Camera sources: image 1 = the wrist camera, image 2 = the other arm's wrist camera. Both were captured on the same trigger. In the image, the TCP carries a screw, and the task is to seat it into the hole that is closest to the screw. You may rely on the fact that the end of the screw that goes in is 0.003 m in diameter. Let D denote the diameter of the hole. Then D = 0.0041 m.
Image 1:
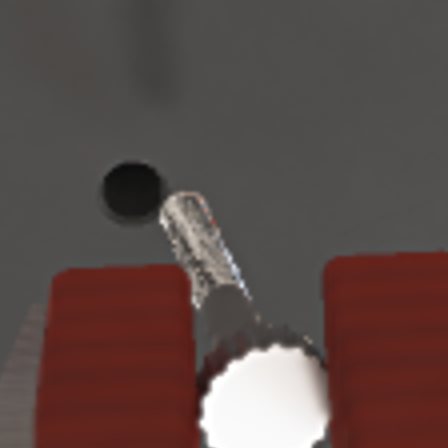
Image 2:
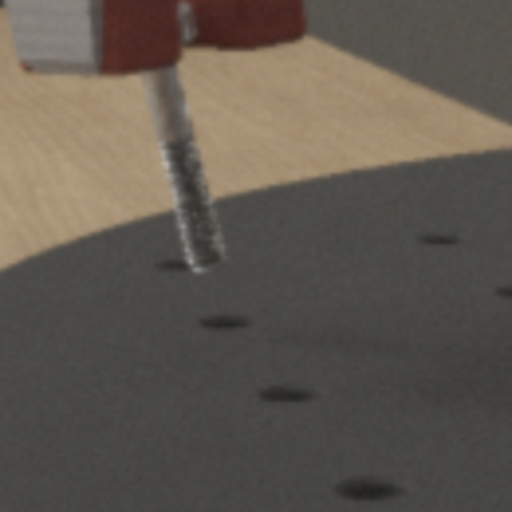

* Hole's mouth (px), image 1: (132, 192)
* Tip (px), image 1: (183, 211)
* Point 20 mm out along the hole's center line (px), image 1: (121, 370)
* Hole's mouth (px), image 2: (229, 321)
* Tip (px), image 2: (209, 264)
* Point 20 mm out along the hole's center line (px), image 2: (212, 67)
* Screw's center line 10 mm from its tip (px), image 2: (177, 142)
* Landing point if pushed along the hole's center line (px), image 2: (213, 332)
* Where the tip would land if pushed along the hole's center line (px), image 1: (183, 170)
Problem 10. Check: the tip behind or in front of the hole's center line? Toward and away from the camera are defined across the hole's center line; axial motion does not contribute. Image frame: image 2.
In front
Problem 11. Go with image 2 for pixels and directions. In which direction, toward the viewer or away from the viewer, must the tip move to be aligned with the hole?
Away
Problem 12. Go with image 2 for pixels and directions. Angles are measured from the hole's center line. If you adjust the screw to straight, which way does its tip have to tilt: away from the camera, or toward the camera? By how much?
Toward the camera, 8 degrees
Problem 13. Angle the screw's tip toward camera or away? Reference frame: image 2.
toward
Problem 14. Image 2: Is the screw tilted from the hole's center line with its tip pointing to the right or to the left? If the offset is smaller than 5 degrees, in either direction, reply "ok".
Right
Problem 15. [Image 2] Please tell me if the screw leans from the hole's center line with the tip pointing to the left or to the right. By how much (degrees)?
10 degrees right
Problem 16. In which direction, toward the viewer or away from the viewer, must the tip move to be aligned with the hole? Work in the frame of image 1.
Away
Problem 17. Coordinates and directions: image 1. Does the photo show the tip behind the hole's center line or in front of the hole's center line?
In front
